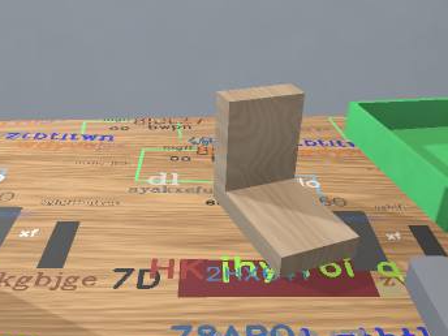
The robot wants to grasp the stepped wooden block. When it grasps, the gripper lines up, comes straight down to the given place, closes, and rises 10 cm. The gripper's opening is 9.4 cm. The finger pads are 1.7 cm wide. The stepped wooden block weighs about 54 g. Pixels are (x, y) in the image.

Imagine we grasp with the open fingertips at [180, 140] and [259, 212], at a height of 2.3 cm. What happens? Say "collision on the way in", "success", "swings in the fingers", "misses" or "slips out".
success
